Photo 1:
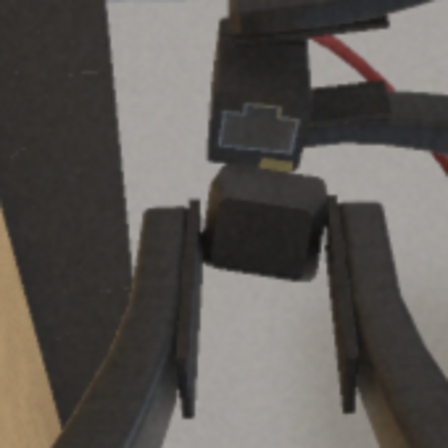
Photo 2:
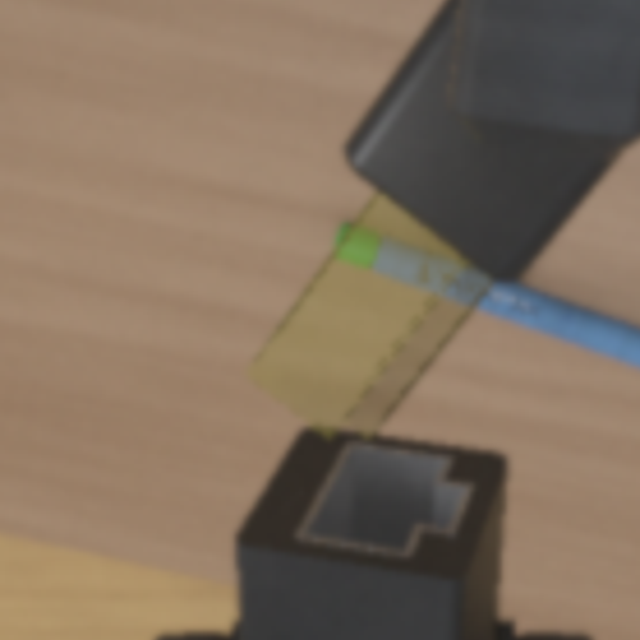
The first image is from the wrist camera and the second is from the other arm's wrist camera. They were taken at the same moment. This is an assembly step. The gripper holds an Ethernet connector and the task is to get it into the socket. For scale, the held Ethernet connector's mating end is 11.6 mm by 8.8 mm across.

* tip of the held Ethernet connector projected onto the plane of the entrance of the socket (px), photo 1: [272, 151]
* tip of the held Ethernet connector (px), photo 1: [272, 192]
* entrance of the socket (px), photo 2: [377, 496]
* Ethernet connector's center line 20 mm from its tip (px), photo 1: [266, 217]

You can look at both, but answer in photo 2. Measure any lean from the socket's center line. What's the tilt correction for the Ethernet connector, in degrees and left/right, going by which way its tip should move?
34° right

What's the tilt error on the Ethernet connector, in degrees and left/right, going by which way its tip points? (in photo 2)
34° left
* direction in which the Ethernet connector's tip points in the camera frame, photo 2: [-0.57, 0.68, 0.46]
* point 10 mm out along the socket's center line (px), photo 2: [378, 368]
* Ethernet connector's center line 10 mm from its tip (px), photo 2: [397, 258]
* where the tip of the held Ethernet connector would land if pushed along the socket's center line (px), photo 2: [311, 510]

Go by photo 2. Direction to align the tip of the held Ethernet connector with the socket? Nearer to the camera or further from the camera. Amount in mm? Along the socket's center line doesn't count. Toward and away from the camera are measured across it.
further, 1.8 mm

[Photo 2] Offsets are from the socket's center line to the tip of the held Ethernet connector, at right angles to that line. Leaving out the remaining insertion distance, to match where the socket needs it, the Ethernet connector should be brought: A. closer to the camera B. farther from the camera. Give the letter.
B

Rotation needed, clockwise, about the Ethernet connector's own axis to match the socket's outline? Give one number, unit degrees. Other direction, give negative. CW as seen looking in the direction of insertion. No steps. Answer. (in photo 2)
1

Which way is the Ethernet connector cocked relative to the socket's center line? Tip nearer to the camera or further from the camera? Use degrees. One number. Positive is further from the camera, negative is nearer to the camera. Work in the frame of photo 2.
1
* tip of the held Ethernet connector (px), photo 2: [309, 376]
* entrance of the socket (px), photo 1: [258, 132]

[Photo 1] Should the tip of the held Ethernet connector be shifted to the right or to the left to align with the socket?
left

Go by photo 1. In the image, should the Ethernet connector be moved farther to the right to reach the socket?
No

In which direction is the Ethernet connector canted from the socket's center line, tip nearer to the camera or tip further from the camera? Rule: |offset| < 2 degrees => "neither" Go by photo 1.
further

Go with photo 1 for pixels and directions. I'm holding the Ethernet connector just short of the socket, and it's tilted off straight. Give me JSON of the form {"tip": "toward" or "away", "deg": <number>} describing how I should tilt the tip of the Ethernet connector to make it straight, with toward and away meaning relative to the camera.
{"tip": "toward", "deg": 34}

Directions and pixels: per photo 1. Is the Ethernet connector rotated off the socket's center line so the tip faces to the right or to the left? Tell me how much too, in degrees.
right, 3 degrees
